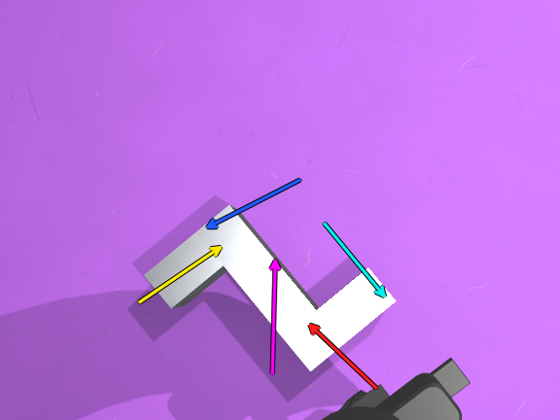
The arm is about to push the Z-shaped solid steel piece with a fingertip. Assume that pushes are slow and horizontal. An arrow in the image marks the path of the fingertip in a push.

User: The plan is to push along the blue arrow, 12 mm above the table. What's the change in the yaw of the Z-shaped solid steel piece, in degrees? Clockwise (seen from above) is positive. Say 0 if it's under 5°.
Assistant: -20
